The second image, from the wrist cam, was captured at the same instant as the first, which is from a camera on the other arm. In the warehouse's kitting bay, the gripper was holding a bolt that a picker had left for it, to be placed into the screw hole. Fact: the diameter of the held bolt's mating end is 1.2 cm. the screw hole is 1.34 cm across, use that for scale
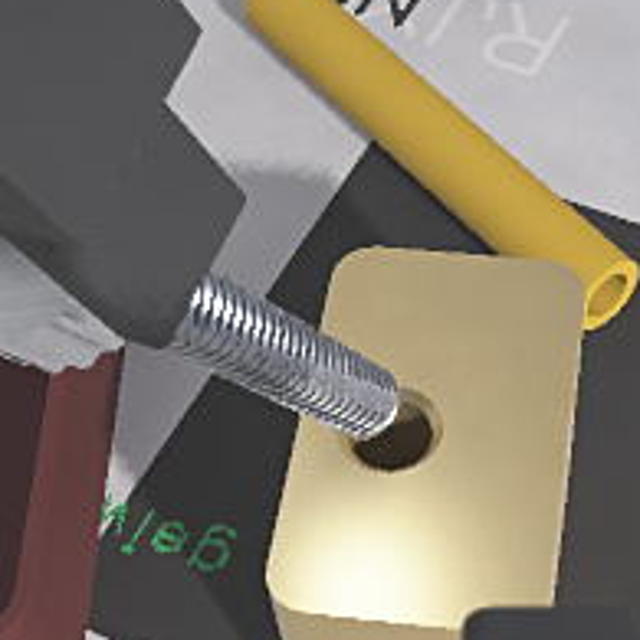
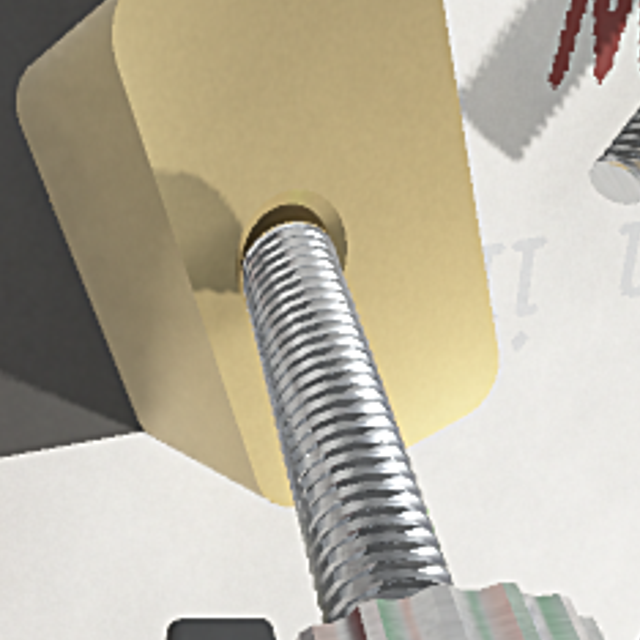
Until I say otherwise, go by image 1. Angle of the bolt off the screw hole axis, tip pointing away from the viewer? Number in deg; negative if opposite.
17
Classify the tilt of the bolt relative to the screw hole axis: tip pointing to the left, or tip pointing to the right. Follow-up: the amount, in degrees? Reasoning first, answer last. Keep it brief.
Tip at (368, 403)
30 mm back along its center line: (255, 344)
If it were straight, that would be at (352, 266)
The difference has a component of 105.0 px to the left
At about 7.39 px/mm, that's 105.0 / 7.39 = 14.2 mm
Its back end leans asin(14.2 / 30) = 28° that way, so its tip points to the right
Answer: 28° right
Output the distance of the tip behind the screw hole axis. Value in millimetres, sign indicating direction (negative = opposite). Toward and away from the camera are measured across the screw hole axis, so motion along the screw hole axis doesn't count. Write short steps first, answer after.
Image 1: tip at (368, 403), screw hole at (389, 428)
Image 2: tip at (286, 264), screw hole at (291, 259)
Let g be the gap along the axis, d the offset away from image 1's camera, and s the offset to the right in image 1
s ≈ -2.9 mm
In image 1 it looks 4.2 mm out along the axis: 0.59 g + 0.81 d + 0.01 s = 4.2
In image 2 it looks -0.6 mm out along the axis: 0.48 g - 0.56 d + 0.67 s = -0.6
Solving: g = 4.8 mm, d = 1.7 mm
Answer: 1.7
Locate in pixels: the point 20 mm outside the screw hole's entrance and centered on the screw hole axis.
(381, 345)
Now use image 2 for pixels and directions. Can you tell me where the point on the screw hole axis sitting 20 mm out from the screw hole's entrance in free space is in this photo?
(378, 260)
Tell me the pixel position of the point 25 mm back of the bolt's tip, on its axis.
(322, 387)
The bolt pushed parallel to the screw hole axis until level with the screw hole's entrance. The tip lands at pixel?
(269, 263)
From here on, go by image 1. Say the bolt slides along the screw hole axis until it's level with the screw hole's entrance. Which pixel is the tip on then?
(370, 421)
